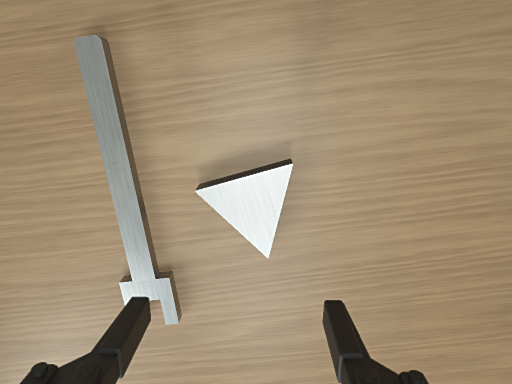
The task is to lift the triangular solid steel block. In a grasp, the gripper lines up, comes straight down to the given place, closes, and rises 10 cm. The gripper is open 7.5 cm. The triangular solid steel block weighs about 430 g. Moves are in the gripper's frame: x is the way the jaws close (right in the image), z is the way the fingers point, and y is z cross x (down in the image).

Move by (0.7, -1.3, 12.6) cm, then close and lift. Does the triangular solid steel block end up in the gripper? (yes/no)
no

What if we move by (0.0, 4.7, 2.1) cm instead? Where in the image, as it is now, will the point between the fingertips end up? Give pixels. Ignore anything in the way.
(239, 363)

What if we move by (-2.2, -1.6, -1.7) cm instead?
(174, 299)

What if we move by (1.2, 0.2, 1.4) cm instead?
(264, 296)

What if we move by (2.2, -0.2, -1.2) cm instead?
(289, 325)

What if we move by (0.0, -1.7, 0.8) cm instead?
(237, 267)

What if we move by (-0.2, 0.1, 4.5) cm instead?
(239, 263)

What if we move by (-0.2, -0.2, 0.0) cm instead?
(231, 307)

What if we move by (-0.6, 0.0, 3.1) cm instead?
(230, 274)
